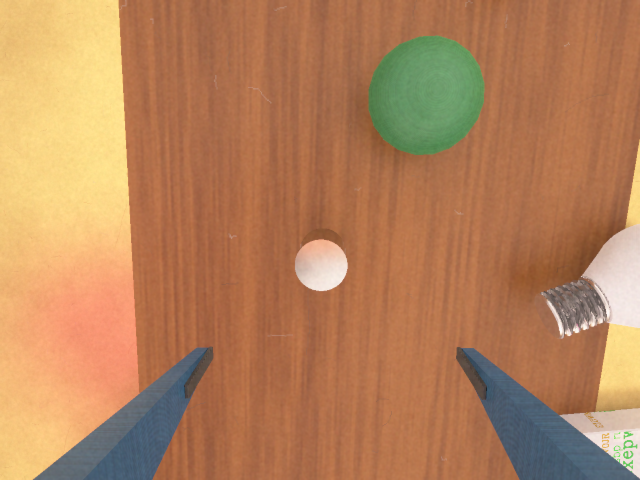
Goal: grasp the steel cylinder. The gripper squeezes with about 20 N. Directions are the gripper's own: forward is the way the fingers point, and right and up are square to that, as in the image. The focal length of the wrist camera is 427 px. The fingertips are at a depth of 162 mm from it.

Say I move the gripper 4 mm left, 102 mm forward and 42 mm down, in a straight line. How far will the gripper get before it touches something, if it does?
About 103 mm
